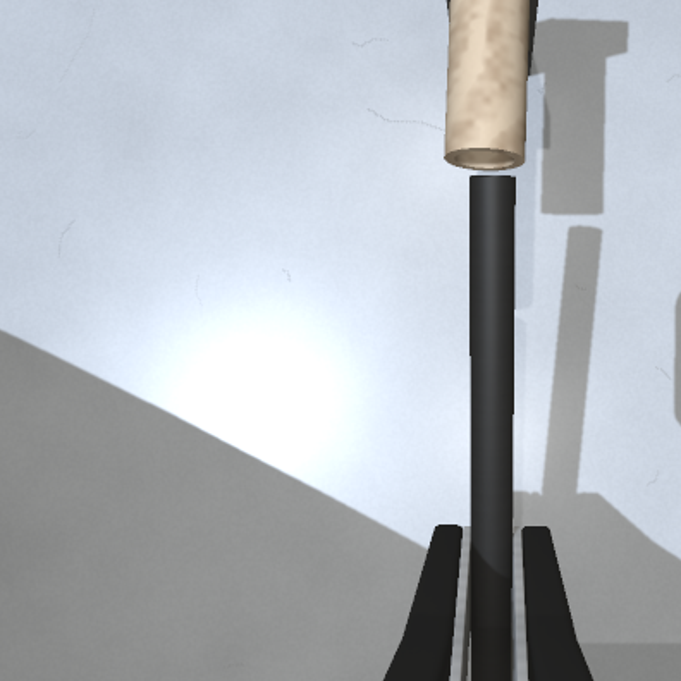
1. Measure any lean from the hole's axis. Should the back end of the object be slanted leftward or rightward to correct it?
It should be slanted leftward.
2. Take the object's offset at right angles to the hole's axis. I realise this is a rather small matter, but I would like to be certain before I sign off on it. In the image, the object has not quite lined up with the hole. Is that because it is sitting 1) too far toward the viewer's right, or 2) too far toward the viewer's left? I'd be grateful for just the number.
1
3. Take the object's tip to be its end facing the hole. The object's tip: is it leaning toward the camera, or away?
toward
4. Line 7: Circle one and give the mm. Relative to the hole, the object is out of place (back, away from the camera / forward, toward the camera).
Forward, toward the camera, 4.3 mm
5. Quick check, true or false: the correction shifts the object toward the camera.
False
